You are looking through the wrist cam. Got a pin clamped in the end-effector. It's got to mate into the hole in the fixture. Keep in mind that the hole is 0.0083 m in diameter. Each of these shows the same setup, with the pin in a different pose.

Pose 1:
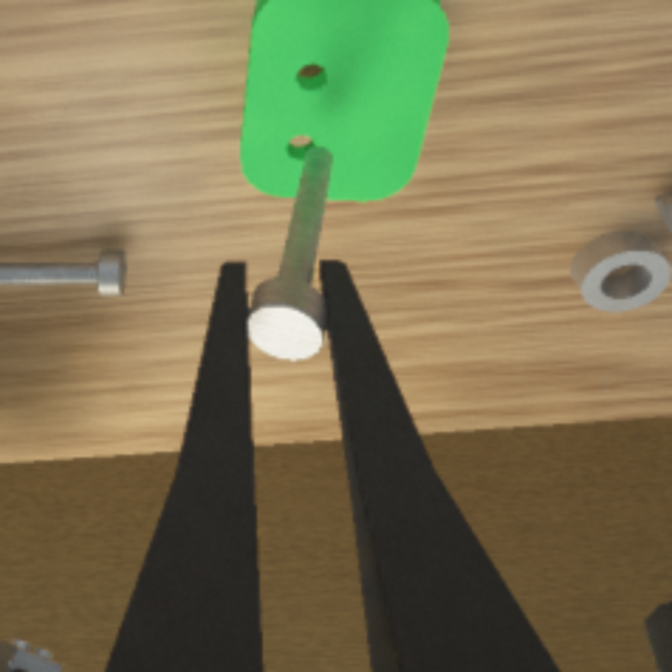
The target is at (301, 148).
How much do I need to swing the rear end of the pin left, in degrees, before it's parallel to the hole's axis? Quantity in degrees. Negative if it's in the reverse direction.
-14
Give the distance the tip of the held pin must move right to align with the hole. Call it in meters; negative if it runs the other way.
-0.0044
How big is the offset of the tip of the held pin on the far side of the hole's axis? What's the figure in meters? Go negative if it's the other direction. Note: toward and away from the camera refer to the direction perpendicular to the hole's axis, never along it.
-0.0039
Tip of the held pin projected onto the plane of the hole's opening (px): (315, 134)

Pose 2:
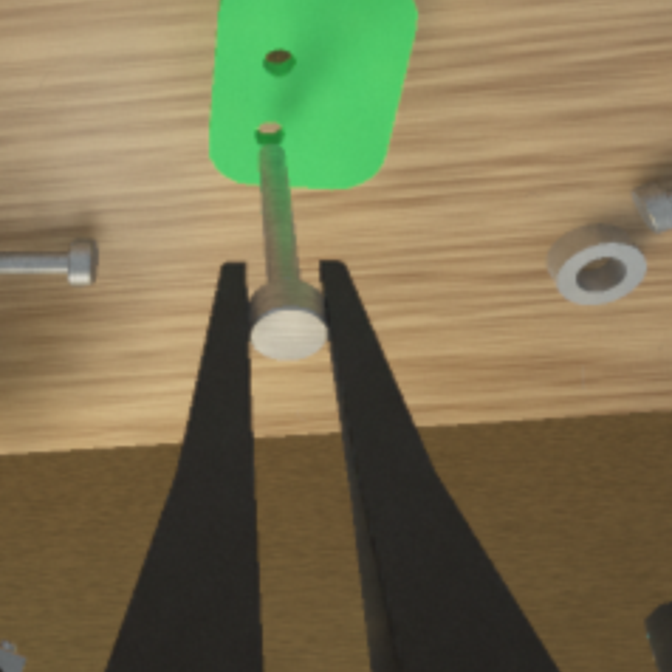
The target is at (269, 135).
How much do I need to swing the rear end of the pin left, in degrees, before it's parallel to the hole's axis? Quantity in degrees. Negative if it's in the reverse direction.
0
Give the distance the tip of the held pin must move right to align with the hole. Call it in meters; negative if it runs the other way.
0.0000
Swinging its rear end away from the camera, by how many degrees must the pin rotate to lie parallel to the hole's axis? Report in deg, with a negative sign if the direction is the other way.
0
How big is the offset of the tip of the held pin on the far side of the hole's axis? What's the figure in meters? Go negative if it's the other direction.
0.0000
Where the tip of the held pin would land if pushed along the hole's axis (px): (269, 135)

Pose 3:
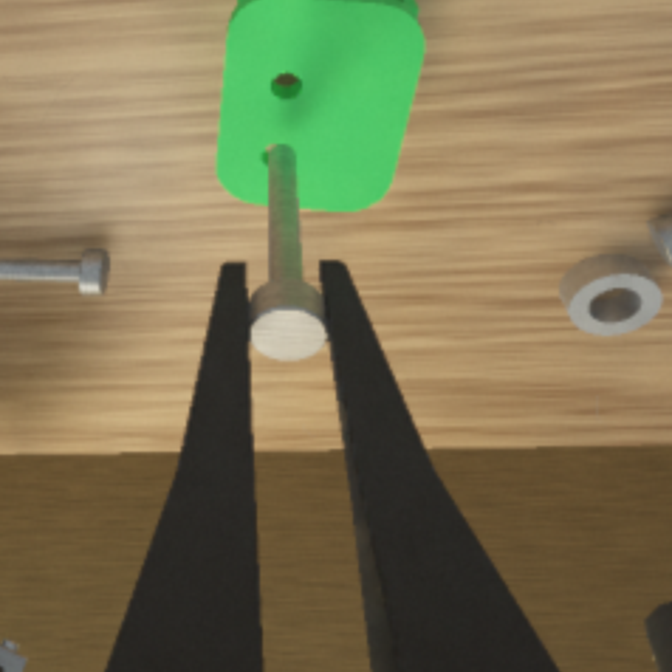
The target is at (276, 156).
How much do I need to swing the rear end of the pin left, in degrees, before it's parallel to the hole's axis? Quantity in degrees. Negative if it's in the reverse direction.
0
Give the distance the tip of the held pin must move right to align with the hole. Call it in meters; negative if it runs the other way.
-0.0014
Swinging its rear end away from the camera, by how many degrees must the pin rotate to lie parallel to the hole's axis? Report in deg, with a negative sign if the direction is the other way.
0
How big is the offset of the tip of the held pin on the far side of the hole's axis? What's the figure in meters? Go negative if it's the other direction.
-0.0062
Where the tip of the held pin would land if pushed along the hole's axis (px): (281, 138)

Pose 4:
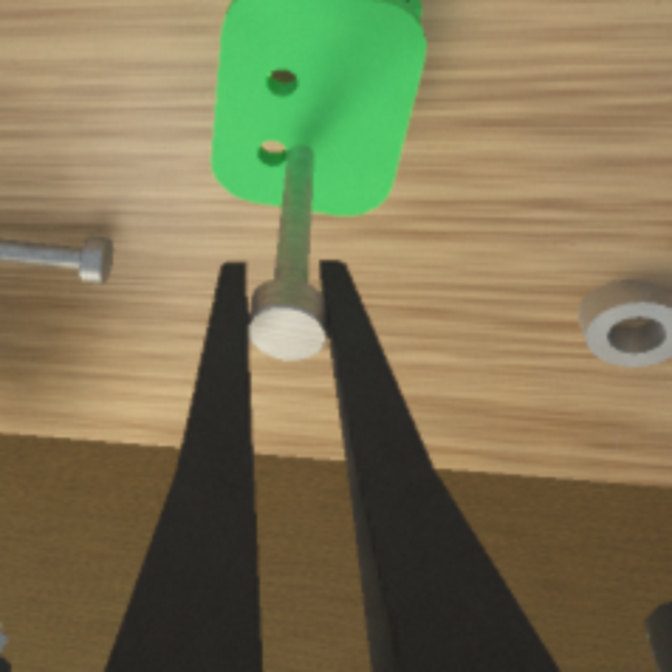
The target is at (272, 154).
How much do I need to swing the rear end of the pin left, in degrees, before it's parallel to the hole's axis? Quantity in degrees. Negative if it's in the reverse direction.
0
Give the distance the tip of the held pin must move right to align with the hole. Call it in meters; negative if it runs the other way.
-0.0077
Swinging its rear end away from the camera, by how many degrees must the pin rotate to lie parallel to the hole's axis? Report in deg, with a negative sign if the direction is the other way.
0
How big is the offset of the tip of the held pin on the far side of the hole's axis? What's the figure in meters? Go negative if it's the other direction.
-0.0034
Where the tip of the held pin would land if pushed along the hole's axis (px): (301, 148)

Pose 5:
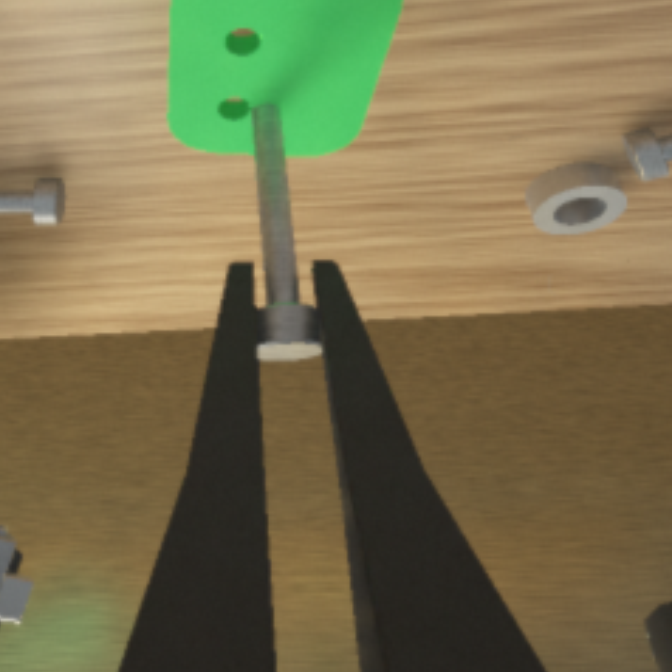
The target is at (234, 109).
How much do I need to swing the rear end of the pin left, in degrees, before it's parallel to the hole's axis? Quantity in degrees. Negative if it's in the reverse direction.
2
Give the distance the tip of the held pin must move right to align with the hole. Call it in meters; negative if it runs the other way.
-0.0079
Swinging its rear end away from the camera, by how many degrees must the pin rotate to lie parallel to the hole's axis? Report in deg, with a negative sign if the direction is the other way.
-10
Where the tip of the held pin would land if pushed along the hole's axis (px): (265, 108)

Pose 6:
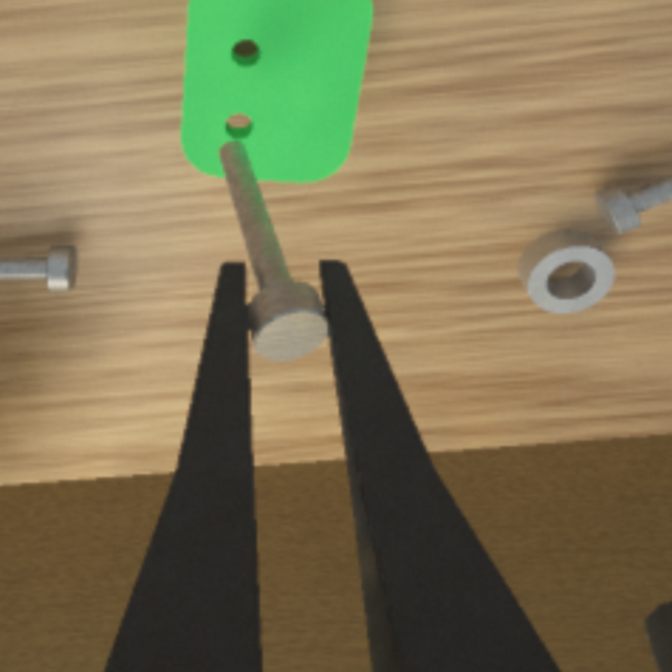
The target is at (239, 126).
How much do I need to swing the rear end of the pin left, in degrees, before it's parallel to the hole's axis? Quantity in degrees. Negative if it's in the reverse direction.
11
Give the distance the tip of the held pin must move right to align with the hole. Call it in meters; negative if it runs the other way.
0.0022
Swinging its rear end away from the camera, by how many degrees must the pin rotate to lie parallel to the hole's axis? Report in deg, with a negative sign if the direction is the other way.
-9
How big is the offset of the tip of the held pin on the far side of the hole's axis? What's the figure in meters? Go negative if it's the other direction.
-0.0037
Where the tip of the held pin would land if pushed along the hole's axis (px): (231, 115)

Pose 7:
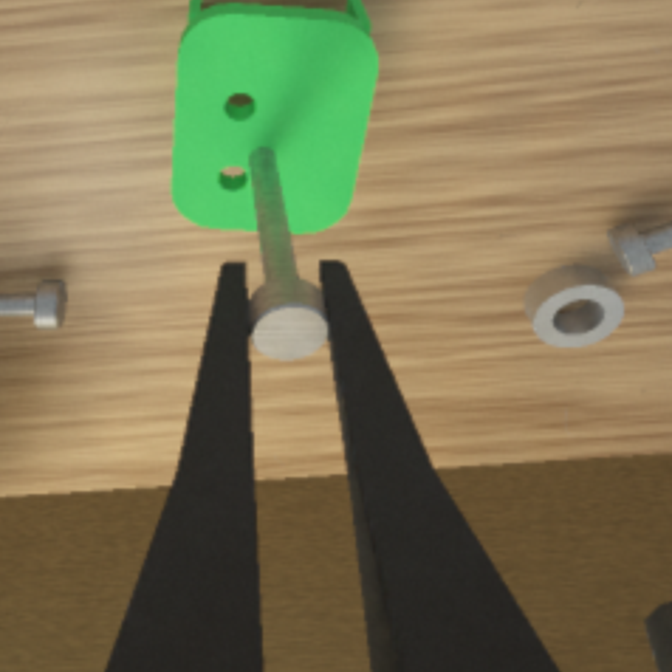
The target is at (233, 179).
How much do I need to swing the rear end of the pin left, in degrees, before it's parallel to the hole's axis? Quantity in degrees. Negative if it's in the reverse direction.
3
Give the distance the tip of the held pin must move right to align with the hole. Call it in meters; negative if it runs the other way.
-0.0082
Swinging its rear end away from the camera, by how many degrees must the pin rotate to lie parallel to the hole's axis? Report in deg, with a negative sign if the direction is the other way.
0
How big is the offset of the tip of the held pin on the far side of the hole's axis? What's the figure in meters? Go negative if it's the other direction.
-0.0073
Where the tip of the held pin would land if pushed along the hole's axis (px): (261, 156)

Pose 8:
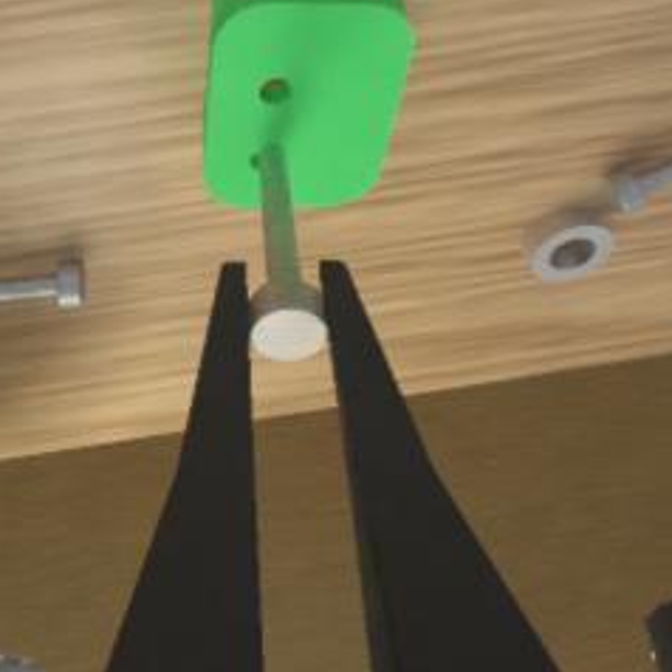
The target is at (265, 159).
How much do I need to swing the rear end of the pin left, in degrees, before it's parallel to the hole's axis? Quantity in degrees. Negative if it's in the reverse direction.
-5
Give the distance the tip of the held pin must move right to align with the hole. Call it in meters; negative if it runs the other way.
-0.0021
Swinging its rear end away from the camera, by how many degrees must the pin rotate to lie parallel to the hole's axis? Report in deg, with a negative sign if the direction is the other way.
6
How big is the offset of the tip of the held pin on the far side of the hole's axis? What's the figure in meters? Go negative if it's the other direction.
-0.0045
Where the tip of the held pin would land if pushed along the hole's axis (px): (269, 146)
